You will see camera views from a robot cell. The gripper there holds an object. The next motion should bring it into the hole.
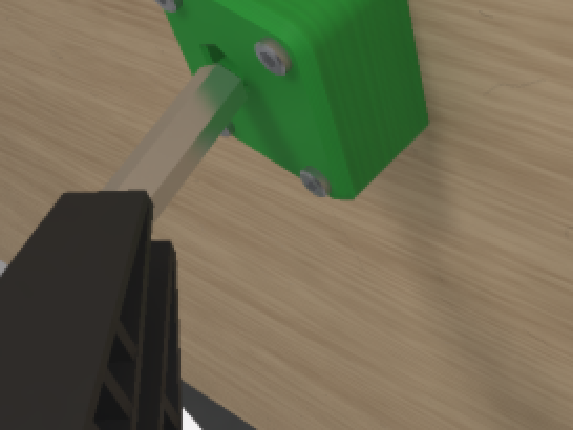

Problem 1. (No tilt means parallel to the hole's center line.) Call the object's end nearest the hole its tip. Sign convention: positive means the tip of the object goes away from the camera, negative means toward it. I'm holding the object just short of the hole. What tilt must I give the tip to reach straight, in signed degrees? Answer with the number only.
-12.4
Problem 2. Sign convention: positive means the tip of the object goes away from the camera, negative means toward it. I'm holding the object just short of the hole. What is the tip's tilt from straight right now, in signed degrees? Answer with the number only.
12.4
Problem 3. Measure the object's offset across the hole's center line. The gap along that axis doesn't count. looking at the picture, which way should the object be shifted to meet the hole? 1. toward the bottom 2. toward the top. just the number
2
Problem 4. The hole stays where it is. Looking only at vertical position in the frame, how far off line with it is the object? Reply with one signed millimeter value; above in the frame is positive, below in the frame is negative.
-1 mm
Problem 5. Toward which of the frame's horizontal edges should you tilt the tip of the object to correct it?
Toward the bottom edge
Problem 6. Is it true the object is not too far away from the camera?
Yes
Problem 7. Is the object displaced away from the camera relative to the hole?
No
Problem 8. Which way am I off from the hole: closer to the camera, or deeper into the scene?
Closer to the camera.
